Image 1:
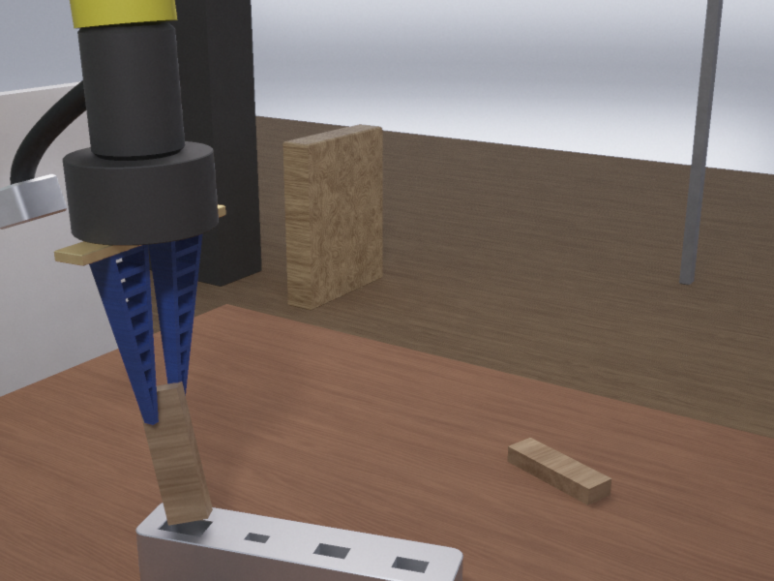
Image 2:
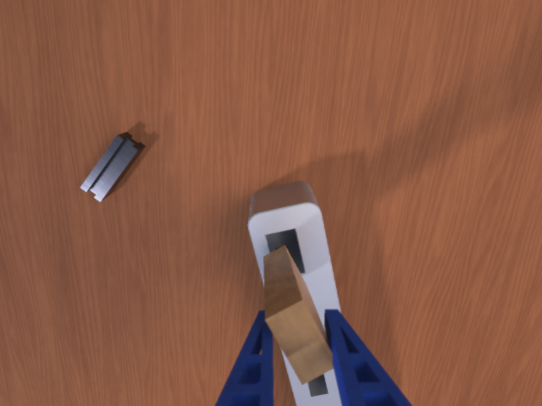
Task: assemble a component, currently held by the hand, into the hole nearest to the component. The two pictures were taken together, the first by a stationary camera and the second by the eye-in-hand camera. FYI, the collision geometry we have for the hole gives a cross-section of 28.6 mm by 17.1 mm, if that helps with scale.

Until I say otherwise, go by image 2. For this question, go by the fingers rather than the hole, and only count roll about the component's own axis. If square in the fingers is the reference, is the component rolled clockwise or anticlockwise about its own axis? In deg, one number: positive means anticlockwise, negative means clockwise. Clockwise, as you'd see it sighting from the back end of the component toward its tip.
27.6
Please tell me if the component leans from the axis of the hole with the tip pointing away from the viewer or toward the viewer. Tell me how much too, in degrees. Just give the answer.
Away, 13.2 deg
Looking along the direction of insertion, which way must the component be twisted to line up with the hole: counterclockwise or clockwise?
clockwise
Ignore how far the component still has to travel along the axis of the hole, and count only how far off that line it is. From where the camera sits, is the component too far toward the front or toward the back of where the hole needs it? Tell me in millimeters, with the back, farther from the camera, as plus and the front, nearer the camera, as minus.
+5.5 mm
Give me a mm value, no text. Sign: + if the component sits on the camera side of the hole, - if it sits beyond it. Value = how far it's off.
-5.5
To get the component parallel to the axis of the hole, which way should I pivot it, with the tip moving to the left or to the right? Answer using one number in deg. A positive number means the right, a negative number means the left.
2.4
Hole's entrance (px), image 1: [185, 525]
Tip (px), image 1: [190, 517]
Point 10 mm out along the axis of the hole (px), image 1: [184, 511]
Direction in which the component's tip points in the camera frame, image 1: [0.19, 0.96, 0.19]
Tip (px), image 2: [284, 270]
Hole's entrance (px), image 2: [285, 254]
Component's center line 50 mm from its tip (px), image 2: [292, 303]
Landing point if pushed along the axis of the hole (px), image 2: [284, 263]
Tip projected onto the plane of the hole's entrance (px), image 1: [191, 528]
